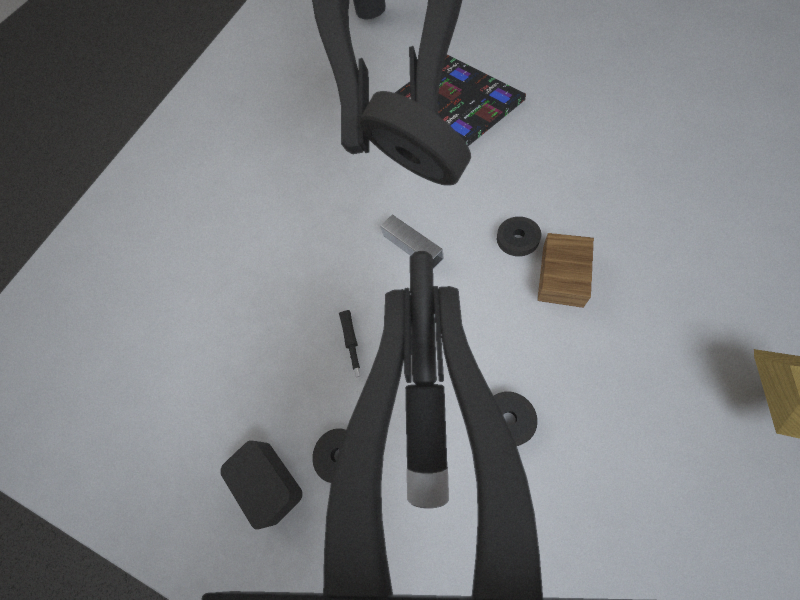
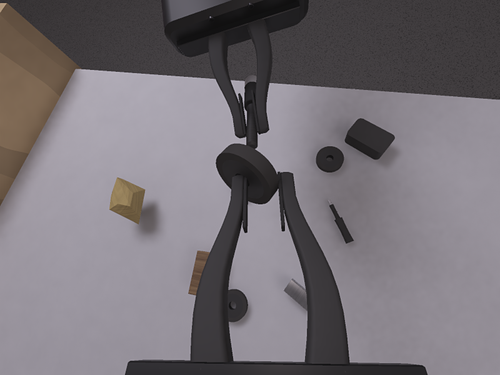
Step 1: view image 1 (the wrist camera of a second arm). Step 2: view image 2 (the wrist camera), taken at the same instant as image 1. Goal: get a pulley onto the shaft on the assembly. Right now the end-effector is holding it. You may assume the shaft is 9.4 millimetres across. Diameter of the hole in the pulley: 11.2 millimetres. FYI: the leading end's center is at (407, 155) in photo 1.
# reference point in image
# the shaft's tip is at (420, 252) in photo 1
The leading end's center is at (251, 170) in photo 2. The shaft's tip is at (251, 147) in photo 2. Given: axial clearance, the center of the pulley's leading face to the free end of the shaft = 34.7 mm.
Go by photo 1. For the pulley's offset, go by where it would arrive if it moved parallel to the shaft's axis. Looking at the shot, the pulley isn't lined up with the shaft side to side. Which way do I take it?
Right

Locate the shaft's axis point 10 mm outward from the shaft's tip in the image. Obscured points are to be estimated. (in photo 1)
(420, 229)

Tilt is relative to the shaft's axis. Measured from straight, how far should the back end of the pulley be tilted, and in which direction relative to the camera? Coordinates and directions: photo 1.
12°, away from the camera

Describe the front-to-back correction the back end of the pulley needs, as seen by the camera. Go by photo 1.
Leaning away from the camera

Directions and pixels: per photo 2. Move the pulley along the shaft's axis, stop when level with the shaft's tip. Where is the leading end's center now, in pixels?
(251, 133)

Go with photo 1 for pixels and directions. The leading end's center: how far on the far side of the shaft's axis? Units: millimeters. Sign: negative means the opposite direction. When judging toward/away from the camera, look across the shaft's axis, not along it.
-13.2

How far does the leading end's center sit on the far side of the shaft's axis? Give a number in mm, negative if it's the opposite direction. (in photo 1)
-13.2

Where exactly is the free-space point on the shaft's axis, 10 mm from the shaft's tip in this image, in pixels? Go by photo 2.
(251, 156)

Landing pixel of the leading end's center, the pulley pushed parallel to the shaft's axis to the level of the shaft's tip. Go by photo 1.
(410, 243)

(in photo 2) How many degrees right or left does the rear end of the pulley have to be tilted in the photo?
34° right.
